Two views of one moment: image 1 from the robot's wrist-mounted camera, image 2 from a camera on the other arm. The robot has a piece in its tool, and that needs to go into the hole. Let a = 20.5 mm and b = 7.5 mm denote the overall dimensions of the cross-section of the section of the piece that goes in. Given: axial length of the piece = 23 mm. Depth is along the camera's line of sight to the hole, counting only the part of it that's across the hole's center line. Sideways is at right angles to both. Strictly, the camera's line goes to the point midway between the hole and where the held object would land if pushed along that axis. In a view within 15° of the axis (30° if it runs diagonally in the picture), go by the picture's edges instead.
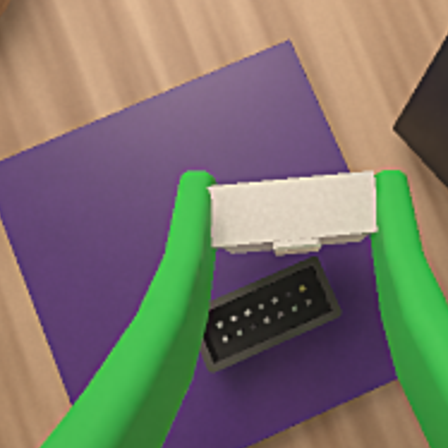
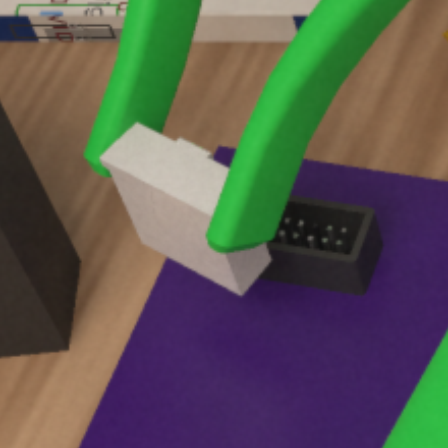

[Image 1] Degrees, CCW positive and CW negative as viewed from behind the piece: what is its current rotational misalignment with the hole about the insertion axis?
-18.1°
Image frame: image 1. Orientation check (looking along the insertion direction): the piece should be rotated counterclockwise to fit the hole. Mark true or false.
True
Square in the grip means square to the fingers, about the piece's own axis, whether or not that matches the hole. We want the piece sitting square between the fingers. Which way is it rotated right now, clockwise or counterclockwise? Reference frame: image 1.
Right now it's rotated counterclockwise, by 5.1°.
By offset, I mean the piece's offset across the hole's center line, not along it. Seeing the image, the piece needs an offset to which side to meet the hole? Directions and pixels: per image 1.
The left
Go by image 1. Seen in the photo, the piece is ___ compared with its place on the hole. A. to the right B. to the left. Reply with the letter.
A
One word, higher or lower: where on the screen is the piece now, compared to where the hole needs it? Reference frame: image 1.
higher
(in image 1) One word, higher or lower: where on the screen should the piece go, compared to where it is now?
lower
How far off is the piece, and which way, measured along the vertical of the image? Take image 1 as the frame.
14.3 mm toward the top
